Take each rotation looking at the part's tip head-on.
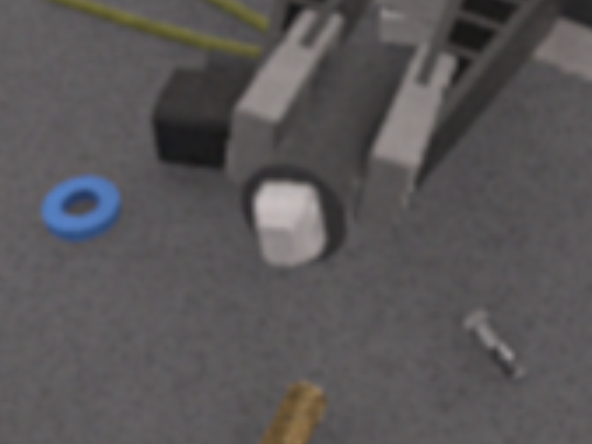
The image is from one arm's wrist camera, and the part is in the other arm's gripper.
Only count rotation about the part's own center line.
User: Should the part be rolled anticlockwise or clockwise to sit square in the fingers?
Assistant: Clockwise
